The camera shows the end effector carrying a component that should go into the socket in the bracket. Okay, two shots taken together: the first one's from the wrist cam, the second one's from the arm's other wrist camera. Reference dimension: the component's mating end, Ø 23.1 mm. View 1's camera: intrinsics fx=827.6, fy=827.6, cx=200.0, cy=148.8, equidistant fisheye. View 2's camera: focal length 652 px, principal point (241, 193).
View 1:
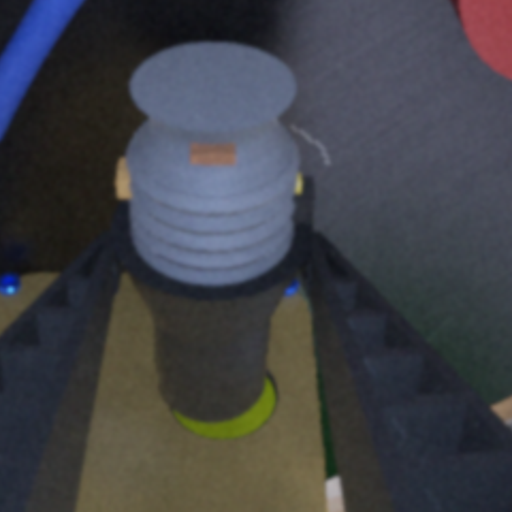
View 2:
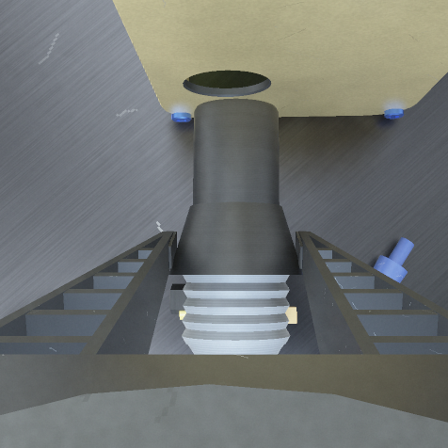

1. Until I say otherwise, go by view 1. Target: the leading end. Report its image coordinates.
(211, 380)
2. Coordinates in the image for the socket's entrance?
(222, 393)
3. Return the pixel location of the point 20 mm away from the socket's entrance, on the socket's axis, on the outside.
(222, 336)
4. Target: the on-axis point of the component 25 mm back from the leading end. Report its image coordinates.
(211, 302)
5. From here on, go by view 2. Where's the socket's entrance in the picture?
(227, 84)
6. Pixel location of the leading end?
(236, 109)
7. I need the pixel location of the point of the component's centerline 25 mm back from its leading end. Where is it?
(236, 200)
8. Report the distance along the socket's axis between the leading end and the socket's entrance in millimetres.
7.8 mm
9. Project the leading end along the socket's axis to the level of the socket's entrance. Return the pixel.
(235, 81)
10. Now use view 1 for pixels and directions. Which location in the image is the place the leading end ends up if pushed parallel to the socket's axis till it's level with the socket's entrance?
(211, 401)
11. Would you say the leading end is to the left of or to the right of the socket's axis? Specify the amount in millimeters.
2.5 mm left
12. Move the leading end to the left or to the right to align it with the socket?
Right
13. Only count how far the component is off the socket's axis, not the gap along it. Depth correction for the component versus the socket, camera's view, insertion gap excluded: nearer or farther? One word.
farther
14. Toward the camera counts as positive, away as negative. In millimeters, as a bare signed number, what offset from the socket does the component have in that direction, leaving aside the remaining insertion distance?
2.2
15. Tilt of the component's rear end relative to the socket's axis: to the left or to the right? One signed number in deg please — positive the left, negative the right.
-1
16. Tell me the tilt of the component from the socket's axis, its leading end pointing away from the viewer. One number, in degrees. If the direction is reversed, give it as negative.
0
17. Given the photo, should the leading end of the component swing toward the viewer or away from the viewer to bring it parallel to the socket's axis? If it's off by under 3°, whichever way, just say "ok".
ok
